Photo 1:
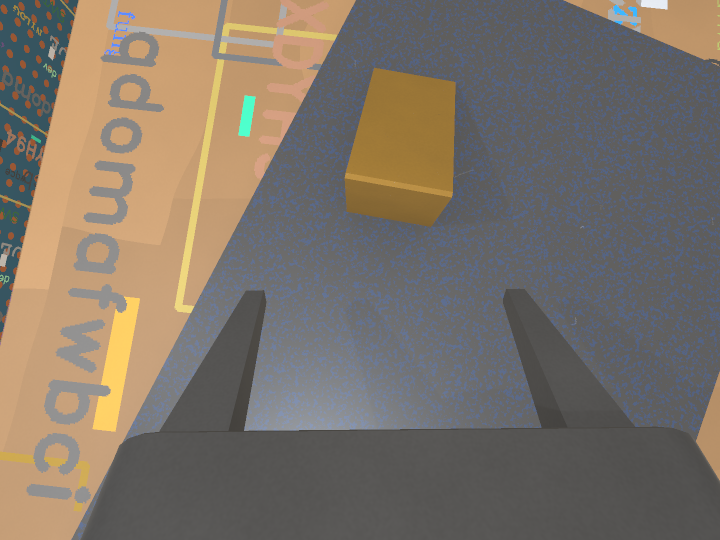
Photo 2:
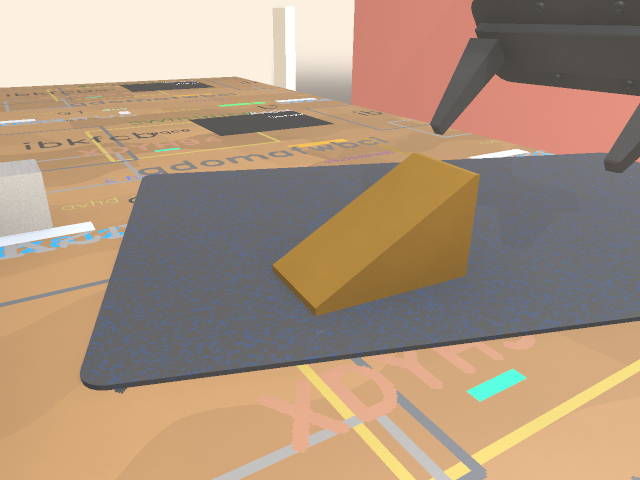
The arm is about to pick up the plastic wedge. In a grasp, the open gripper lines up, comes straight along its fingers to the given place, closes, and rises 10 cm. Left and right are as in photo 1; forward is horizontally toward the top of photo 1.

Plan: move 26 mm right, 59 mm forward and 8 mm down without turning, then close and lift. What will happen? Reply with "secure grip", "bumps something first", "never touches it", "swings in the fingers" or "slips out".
never touches it

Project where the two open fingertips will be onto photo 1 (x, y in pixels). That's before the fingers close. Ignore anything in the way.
(347, 136) and (561, 135)

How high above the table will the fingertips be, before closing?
36 mm

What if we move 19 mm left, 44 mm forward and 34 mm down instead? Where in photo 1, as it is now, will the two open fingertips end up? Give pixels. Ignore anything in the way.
(239, 196) and (426, 196)

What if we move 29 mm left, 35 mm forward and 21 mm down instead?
(204, 209) and (406, 209)

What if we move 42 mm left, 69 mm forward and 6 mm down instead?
(158, 105) and (374, 104)

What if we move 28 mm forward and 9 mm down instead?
(272, 219) and (492, 219)

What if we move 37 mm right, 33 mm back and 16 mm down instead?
(377, 392) and (597, 390)

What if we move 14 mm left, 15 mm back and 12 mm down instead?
(230, 340) and (454, 338)

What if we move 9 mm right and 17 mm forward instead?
(293, 243) and (528, 242)
